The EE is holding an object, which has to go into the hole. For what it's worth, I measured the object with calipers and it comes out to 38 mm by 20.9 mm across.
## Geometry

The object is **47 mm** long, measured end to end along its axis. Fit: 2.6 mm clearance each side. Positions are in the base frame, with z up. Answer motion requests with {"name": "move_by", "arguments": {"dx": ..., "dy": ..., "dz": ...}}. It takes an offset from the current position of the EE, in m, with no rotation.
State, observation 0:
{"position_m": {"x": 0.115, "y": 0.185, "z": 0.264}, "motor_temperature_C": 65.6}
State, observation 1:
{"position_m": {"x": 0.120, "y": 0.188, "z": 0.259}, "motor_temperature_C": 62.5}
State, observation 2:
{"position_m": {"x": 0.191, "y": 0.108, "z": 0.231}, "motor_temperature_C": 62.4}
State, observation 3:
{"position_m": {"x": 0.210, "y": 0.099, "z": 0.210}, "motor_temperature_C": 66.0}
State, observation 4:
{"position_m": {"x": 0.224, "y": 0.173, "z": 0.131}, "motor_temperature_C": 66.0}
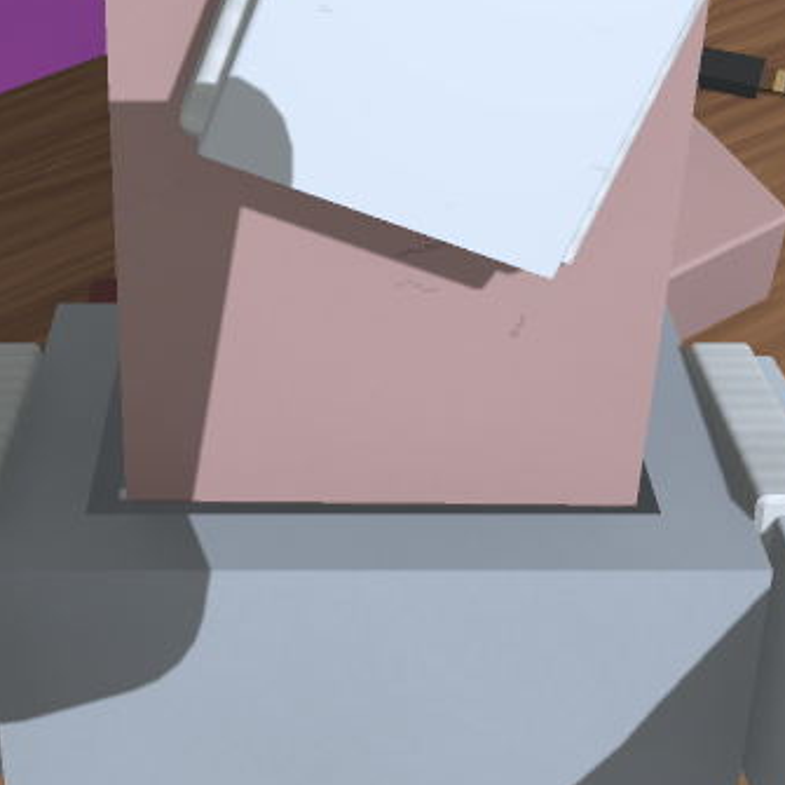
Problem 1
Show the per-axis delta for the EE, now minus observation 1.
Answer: {"x": 0.104, "y": -0.015, "z": -0.128}
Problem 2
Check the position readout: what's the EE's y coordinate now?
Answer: 0.173 m
